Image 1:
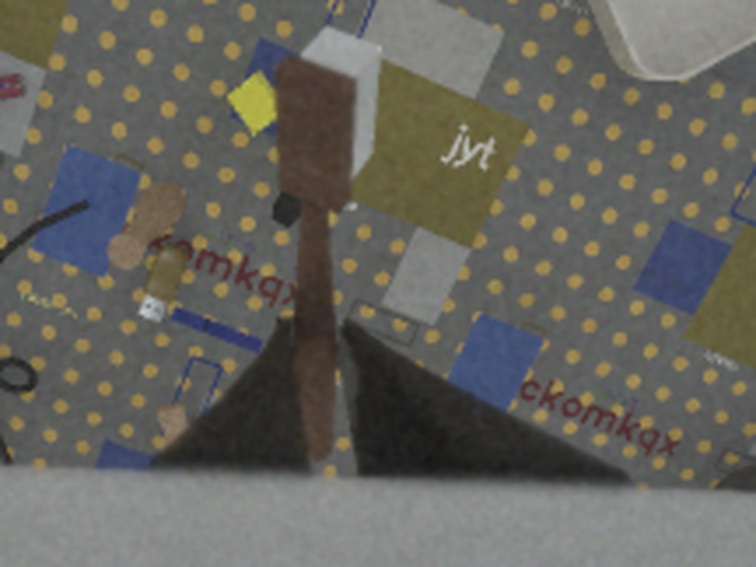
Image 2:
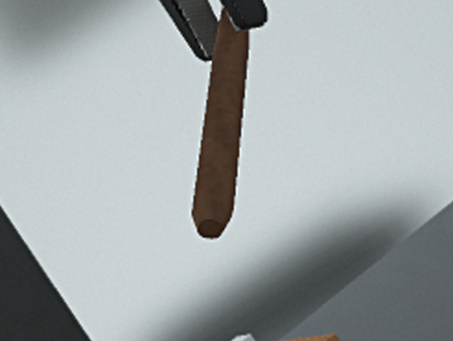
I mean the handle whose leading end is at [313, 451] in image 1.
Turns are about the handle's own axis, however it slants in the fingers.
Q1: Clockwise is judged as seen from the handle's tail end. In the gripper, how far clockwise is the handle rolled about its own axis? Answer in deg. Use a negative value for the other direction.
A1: 29
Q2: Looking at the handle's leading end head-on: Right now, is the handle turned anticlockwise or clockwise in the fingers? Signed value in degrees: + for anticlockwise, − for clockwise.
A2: 29
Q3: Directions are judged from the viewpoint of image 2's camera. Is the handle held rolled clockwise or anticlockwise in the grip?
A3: Anticlockwise
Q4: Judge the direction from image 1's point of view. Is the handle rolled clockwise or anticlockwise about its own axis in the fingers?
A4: Clockwise
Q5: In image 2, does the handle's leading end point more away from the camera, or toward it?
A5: Toward
